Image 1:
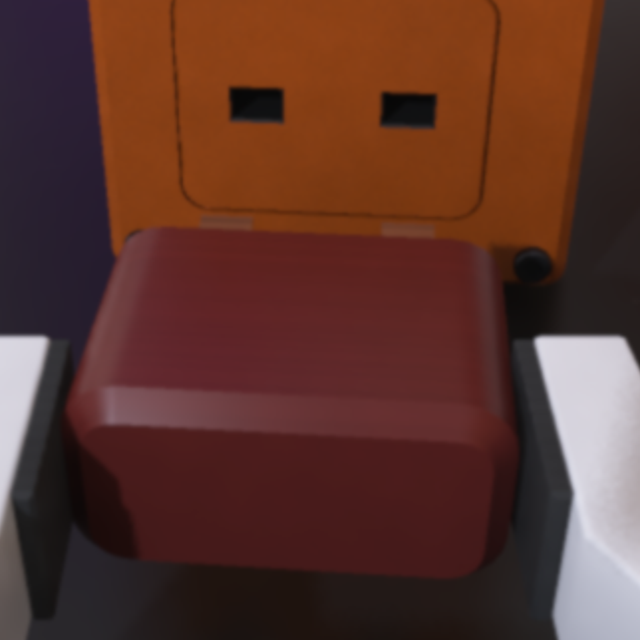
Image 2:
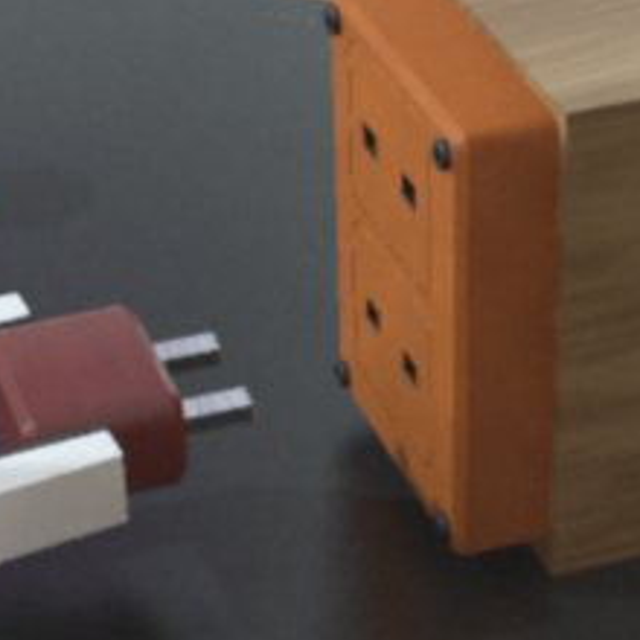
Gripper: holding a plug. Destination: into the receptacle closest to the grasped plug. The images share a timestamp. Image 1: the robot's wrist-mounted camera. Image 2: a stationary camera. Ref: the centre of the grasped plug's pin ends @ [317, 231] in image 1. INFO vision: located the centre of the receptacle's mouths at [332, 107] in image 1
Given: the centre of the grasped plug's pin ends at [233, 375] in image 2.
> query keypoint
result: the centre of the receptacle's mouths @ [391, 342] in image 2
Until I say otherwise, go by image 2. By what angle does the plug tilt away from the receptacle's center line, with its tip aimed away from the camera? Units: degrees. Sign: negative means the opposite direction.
0.0
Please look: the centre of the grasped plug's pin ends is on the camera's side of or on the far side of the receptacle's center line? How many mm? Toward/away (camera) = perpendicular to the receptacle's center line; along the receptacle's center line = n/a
0.0 mm
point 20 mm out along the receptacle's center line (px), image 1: [323, 176]
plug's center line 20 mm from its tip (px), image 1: [305, 328]
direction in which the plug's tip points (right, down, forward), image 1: [0.08, -0.57, 0.82]
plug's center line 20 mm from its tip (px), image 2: [138, 395]
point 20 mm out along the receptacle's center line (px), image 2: [298, 361]
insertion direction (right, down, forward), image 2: [0.96, -0.21, 0.20]
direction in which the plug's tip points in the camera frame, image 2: [0.96, -0.21, 0.20]
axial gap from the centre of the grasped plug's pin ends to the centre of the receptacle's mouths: 33.7 mm
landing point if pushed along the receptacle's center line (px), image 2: [391, 342]
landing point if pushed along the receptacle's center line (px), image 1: [332, 107]
